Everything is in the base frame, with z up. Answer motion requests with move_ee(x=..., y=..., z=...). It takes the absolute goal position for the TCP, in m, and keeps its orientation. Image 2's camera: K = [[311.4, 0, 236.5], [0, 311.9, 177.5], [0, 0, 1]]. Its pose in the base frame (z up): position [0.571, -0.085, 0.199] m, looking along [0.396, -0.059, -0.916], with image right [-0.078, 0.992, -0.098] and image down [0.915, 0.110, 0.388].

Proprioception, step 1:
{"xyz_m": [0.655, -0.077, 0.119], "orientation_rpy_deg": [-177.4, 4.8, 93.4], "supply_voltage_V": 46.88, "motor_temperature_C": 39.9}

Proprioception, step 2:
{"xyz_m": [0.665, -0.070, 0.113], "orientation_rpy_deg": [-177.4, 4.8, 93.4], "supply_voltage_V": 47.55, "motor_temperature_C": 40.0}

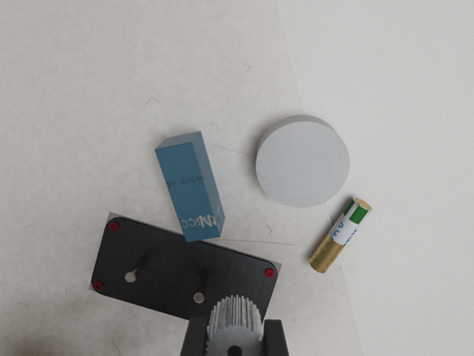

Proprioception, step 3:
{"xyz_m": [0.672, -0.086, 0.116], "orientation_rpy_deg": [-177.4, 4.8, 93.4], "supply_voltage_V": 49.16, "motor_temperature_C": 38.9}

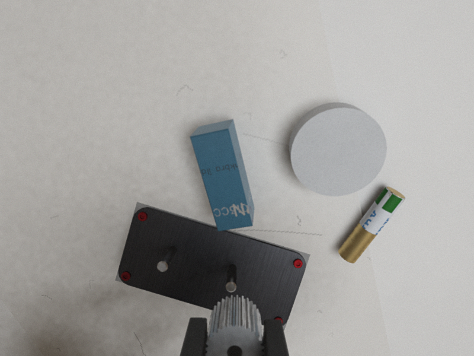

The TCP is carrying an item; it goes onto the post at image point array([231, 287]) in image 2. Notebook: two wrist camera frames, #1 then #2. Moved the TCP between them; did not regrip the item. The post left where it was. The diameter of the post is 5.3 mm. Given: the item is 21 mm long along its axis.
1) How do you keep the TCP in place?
move_ee(x=0.672, y=-0.086, z=0.116)
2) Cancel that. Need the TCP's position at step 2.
[0.665, -0.070, 0.113]
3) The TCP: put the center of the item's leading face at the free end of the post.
move_ee(x=0.676, y=-0.090, z=0.094)
